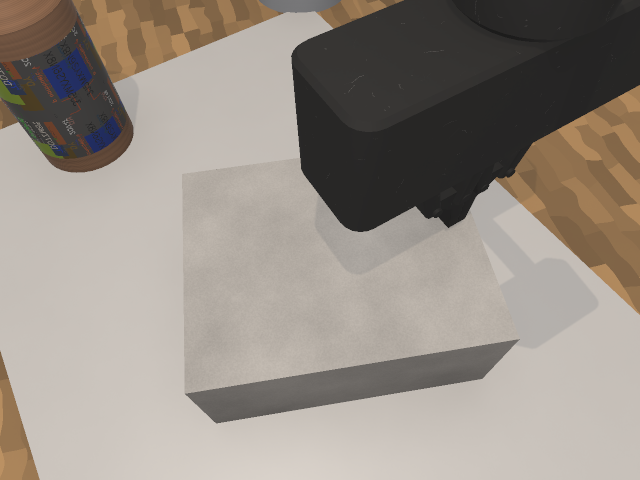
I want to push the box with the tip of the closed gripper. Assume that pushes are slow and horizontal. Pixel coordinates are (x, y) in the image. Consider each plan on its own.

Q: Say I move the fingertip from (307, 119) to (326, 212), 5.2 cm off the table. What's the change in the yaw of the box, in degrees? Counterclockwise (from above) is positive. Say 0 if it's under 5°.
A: 0

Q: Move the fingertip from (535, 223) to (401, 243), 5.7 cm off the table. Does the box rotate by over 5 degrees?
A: No.

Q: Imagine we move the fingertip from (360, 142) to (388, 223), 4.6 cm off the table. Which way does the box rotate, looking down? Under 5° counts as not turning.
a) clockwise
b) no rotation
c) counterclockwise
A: a

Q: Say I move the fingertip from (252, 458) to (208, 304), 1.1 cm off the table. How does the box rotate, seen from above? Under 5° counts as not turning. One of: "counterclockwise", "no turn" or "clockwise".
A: clockwise

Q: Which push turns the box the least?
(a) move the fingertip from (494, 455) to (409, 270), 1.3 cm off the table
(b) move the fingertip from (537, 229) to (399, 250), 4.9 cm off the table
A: (b)
